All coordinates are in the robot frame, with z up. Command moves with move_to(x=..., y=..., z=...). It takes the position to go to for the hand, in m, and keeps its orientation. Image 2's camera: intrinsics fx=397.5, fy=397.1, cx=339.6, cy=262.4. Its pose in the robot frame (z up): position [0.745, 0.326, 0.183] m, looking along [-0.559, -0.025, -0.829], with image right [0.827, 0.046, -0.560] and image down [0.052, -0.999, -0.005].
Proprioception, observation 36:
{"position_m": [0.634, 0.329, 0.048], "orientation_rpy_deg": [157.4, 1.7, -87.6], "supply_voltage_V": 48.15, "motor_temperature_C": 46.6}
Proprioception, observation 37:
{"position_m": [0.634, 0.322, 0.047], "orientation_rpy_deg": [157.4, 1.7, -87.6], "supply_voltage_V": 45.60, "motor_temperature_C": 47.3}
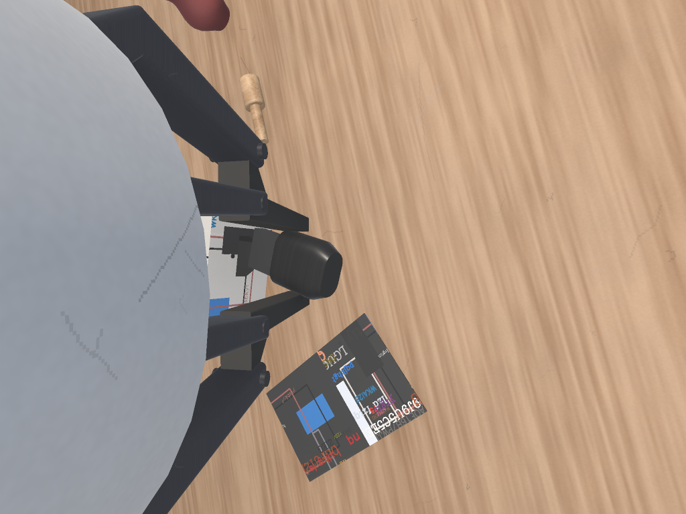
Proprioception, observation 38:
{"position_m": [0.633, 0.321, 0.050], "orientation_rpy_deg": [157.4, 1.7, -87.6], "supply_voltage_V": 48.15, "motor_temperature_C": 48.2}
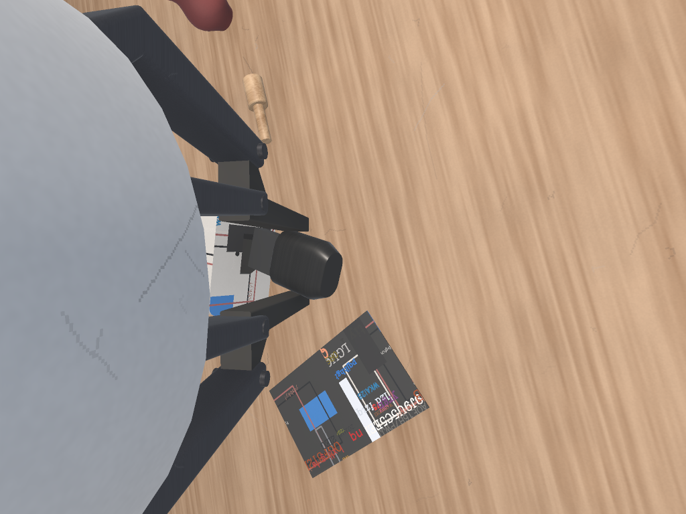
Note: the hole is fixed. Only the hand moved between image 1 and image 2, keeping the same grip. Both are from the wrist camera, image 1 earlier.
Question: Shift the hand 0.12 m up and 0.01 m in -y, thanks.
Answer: move_to(x=0.633, y=0.311, z=0.170)
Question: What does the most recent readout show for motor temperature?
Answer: 48.2 C
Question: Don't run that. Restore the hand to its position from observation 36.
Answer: move_to(x=0.634, y=0.329, z=0.048)
